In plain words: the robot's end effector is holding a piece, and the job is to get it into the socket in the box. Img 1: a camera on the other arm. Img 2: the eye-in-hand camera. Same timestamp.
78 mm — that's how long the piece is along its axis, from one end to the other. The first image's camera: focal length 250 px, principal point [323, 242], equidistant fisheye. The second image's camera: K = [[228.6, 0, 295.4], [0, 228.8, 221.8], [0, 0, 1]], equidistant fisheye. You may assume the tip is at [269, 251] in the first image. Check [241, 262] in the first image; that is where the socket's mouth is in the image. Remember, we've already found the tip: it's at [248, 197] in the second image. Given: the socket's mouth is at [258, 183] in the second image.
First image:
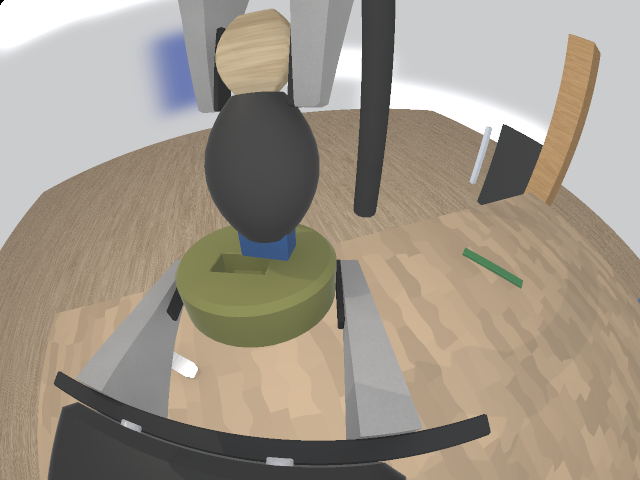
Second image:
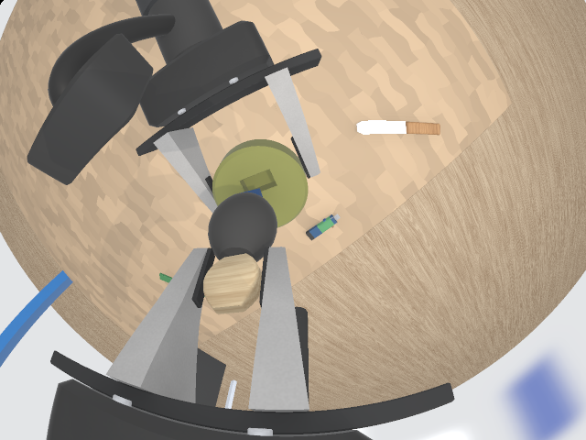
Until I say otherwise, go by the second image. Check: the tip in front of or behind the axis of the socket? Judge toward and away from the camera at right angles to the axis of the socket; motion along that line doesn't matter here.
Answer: behind
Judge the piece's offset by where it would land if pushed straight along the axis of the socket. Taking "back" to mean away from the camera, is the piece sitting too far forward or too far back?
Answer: too far back
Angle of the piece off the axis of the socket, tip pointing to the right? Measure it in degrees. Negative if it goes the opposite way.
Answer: 0
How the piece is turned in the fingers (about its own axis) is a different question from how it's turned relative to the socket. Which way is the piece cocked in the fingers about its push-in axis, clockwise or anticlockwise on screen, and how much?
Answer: anticlockwise, 11°
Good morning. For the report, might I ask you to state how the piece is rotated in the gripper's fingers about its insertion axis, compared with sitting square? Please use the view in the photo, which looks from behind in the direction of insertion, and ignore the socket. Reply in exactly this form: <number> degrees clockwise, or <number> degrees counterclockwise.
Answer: 11 degrees counterclockwise
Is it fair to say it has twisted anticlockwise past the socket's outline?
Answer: No
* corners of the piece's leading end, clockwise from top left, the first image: [253, 243], [294, 247], [287, 260], [243, 255]
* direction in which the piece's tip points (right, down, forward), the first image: [0.00, 0.87, 0.49]
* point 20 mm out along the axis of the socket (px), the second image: [255, 201]
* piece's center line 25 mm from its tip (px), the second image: [243, 221]
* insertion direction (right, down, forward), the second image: [-0.06, -0.60, 0.80]
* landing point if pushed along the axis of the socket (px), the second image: [249, 196]
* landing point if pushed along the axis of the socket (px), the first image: [269, 254]
